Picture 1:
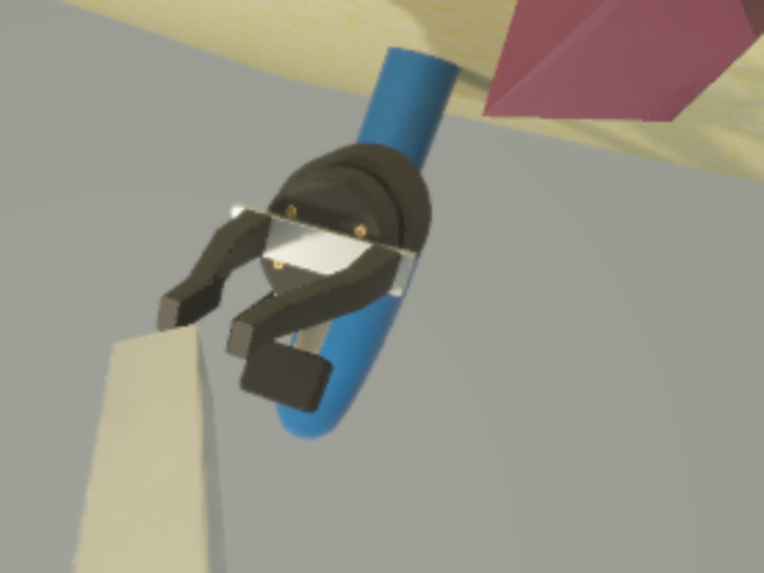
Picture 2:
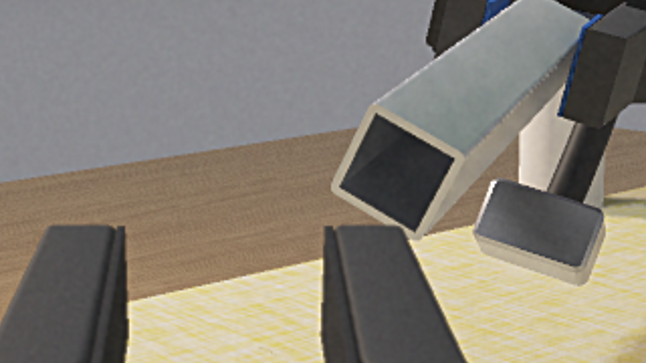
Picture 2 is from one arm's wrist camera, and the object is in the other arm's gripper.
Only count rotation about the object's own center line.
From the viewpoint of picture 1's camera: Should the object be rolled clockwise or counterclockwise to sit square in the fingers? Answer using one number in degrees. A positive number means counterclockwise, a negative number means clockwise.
-14
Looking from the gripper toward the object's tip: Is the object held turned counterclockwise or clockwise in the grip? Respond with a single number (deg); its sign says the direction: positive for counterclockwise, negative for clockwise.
14
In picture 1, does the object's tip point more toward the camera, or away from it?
Away
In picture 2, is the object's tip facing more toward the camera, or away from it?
Toward
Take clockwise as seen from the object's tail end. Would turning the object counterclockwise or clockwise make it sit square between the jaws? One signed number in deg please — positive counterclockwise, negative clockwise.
-14
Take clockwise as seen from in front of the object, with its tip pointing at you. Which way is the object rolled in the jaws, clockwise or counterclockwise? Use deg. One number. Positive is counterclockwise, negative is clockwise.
-14
